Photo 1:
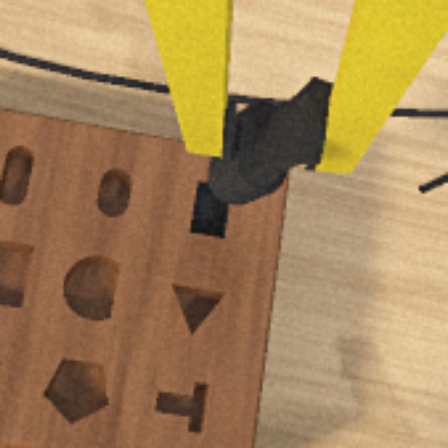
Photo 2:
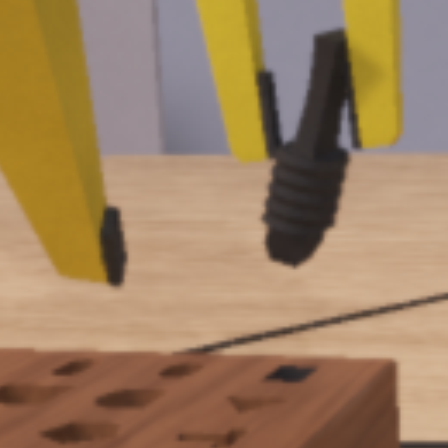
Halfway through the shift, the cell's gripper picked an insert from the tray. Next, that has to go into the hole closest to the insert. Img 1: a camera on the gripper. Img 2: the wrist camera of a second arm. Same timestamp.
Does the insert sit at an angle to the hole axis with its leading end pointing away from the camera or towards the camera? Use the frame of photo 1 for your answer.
away

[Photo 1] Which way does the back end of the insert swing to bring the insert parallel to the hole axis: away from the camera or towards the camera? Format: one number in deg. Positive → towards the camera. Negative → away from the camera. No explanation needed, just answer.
-2

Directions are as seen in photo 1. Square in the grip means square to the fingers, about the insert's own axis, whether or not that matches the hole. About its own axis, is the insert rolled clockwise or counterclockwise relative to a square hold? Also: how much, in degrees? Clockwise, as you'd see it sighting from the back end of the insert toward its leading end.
clockwise, 4 degrees

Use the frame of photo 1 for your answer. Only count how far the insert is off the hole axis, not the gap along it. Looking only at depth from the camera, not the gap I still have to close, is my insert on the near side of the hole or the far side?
It's on the far side.

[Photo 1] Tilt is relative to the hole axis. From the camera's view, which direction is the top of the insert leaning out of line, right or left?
Right

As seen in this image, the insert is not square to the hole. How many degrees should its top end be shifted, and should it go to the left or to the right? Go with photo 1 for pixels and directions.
17 degrees, to the left
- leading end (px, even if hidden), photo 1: [224, 167]
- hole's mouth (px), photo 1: [211, 209]
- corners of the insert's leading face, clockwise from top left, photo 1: [216, 144], [239, 152], [231, 190], [208, 183]
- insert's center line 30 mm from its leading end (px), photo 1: [290, 133]
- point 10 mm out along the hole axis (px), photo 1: [216, 194]
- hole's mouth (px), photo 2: [290, 373]
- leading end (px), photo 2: [290, 259]
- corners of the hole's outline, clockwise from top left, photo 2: [259, 380], [280, 365], [320, 366], [301, 382]
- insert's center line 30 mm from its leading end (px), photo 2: [327, 93]
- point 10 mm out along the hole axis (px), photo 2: [288, 318]
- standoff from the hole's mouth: 20 mm
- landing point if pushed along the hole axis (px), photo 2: [294, 370]
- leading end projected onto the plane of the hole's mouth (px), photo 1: [213, 199]
